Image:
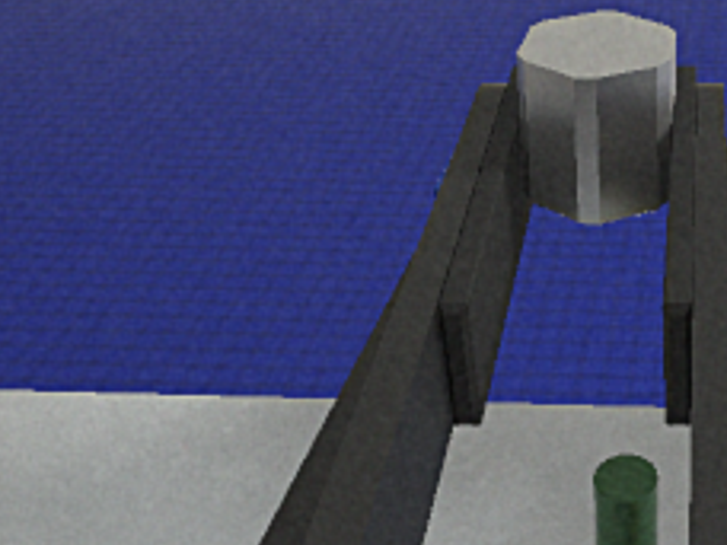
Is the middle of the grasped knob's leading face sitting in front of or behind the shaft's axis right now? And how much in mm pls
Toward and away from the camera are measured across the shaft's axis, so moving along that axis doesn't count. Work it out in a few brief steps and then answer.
Leading end at [601, 183], shaft at [625, 477]
Gap along the axis ≈ 26.3 mm
Pushed straight on, it lands at [607, 400]
Its miss has a component of 77.8 px away from the viewer
Scale that way ≈ 7.13 px/mm
Offset = 77.8 / 7.13 = 10.9 mm
So: 10.9 mm behind
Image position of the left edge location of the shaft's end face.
[593, 479]
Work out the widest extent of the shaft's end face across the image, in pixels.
65
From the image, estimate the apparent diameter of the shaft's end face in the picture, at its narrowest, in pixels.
48
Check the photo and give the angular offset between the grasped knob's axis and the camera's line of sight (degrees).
59
